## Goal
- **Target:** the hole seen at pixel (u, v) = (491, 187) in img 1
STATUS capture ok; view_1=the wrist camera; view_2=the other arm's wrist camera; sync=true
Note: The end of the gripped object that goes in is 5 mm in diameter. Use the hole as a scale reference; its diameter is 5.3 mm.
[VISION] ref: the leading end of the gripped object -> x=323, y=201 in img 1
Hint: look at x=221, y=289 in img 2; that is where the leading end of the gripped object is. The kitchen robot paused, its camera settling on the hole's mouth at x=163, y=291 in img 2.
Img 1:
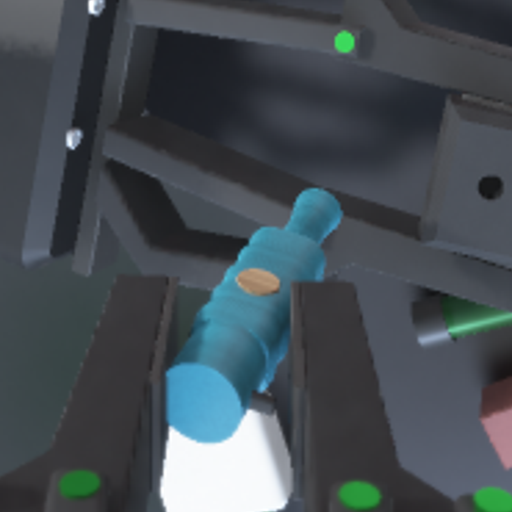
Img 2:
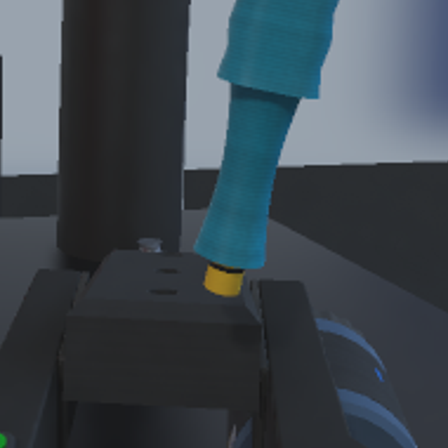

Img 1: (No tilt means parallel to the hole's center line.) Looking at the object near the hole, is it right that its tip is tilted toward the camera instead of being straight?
Yes
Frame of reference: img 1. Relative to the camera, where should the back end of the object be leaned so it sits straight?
Toward the camera
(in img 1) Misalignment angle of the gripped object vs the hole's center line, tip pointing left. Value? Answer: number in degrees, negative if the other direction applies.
-11
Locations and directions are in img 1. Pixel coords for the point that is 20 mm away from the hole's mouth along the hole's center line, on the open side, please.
x=500, y=215
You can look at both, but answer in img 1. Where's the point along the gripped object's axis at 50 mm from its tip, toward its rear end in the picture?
x=249, y=321
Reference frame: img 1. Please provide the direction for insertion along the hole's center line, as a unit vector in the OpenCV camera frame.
[0.16, -0.11, 0.98]
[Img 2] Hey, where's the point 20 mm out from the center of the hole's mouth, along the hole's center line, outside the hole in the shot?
x=167, y=175
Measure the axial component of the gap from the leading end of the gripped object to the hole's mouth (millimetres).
6.8 mm
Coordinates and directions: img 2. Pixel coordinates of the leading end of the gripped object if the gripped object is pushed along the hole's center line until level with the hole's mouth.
x=219, y=339
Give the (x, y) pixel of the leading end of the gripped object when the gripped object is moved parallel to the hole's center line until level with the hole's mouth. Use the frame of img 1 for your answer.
x=325, y=192
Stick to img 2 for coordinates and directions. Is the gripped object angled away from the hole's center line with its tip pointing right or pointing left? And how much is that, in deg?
left, 10°
